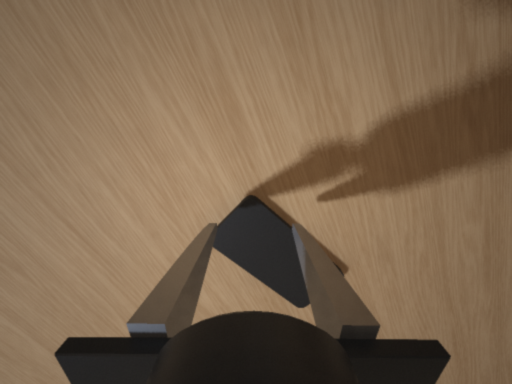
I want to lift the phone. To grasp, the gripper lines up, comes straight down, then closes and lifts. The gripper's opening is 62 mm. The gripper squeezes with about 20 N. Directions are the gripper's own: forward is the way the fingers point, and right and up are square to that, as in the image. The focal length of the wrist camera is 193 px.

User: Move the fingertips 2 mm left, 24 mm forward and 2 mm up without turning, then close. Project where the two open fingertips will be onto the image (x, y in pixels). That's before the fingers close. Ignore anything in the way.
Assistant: (219, 210) and (285, 211)

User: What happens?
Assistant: It slips out as the fingers close.
